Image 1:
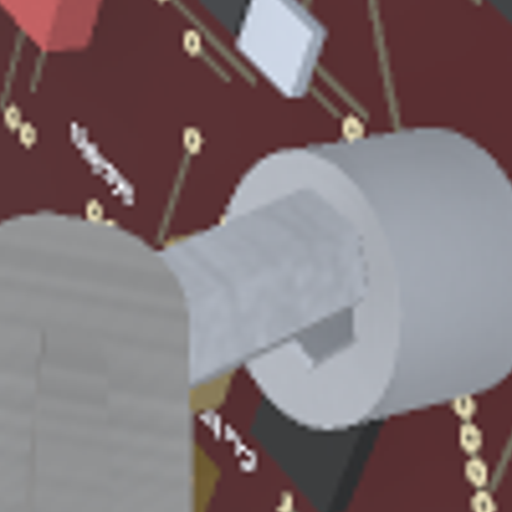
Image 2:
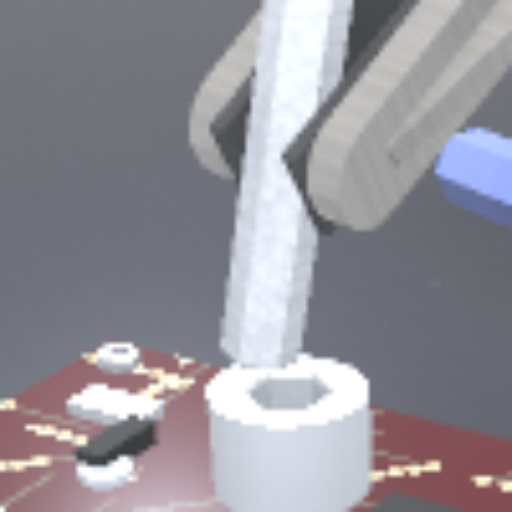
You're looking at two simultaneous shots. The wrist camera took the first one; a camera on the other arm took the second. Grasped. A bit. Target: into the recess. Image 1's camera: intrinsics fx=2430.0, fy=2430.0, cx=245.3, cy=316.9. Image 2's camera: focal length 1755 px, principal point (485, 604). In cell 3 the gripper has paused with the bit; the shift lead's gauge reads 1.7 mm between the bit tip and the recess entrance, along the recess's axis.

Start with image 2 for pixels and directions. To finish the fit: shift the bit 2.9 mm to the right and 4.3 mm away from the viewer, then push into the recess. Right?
Not yet. That move goes the wrong way. Tilt the bit's back end 10.3° to the left and 2.3° toward the viewer, pivoting on its tip. Move the bit 2.9 mm to the right and 4.3 mm toward the viewer. Then guide it straight in.

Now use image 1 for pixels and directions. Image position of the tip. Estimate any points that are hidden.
(326, 251)

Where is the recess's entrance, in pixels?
(306, 290)

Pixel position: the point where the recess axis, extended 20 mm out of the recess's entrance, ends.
(24, 350)

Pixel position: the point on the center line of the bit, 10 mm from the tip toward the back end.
(196, 311)

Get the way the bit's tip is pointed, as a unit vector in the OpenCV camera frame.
[0.73, -0.35, 0.59]

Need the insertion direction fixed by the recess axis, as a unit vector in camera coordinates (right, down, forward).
[0.79, -0.17, 0.60]

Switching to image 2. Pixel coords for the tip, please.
(259, 358)

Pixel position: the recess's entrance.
(288, 390)

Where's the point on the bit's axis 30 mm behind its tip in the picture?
(298, 73)

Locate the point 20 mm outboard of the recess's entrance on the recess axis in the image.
(279, 204)

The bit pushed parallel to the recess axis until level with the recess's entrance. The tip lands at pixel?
(259, 373)

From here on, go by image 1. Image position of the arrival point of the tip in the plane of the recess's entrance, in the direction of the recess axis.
(349, 246)
